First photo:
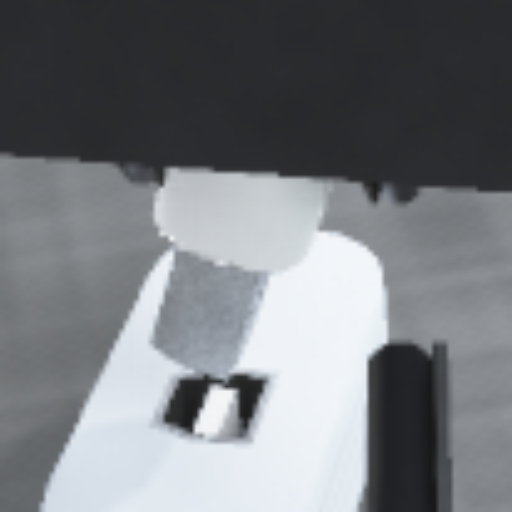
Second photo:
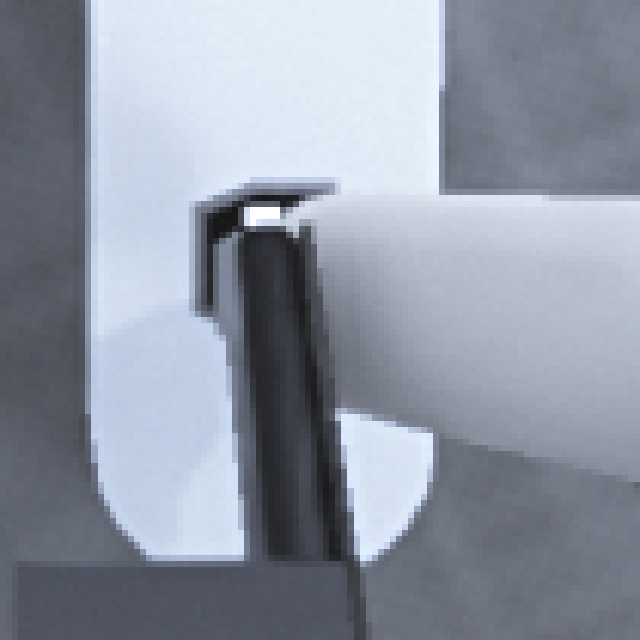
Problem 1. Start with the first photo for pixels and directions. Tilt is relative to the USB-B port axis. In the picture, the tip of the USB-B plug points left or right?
left
